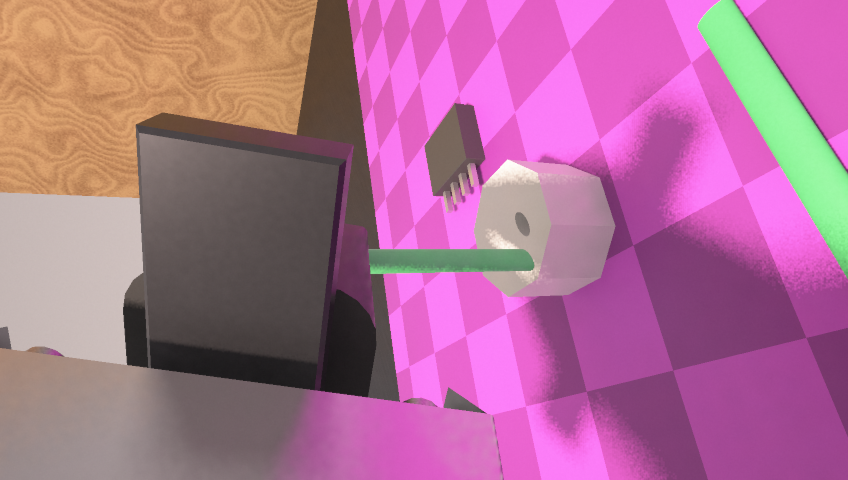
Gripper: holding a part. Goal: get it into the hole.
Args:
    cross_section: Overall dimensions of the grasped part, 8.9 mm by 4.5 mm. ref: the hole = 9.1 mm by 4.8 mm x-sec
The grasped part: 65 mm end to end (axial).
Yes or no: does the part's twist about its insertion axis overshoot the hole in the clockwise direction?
No
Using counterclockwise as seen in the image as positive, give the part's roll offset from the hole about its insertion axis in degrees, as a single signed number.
17
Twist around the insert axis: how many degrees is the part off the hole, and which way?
17°, counterclockwise
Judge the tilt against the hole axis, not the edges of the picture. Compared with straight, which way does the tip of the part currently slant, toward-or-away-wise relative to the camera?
Toward the camera
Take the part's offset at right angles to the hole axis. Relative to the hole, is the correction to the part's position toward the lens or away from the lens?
Away from the lens
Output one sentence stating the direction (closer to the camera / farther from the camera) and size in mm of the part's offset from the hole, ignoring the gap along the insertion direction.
The part is 10.9 mm closer to the camera.
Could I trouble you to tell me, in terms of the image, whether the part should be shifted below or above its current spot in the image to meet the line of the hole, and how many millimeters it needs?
Above, 9.8 mm
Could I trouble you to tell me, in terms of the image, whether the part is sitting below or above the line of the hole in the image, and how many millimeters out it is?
Below, 9.8 mm
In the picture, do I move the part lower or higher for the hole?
Move it higher in the picture.
